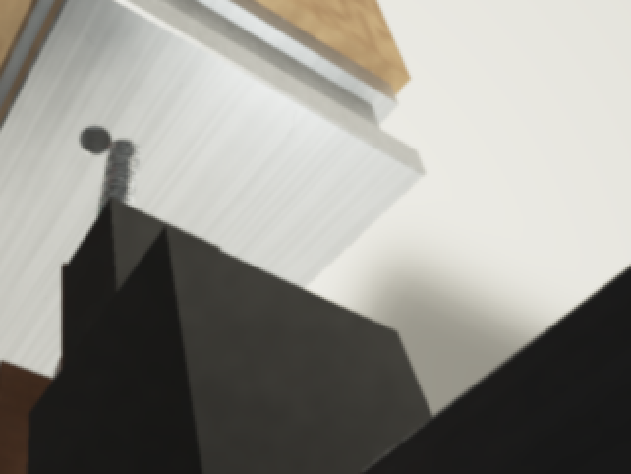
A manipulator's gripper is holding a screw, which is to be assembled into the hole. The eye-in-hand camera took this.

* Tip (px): (124, 149)
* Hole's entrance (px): (94, 140)
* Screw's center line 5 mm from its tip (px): (119, 181)
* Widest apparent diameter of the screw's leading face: 32 px
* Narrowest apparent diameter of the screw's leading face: 24 px
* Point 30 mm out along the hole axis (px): (89, 298)
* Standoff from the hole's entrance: 11.1 mm
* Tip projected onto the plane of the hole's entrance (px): (124, 98)
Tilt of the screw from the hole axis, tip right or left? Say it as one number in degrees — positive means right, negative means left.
6.7
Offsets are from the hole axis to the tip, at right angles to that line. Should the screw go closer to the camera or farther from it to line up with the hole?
Farther
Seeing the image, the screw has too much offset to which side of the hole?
The right
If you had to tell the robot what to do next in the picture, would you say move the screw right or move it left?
I'd say move it left.
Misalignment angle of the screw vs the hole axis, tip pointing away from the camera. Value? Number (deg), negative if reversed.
-10.0
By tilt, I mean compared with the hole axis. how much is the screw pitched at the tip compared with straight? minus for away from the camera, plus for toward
+10.0°
